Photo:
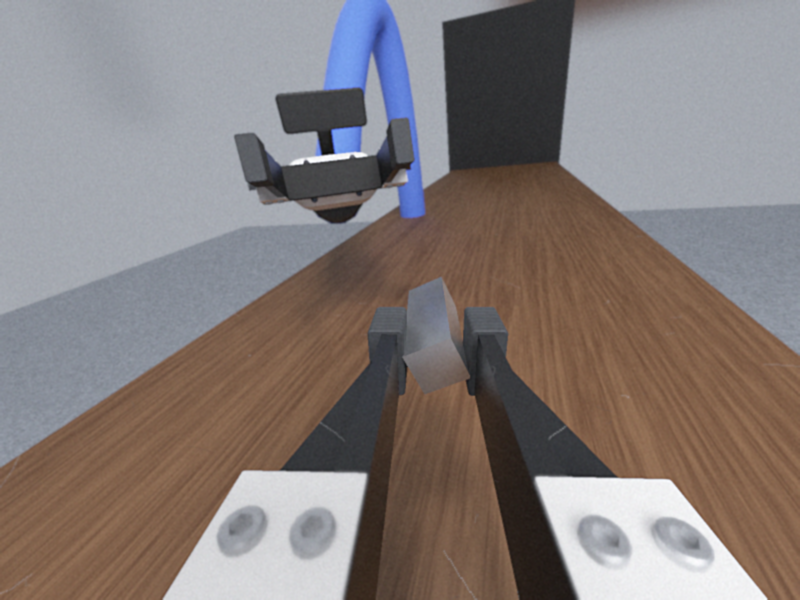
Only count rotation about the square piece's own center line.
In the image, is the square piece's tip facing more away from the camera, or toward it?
away

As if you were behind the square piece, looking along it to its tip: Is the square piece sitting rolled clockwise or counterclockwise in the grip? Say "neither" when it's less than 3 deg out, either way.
counterclockwise
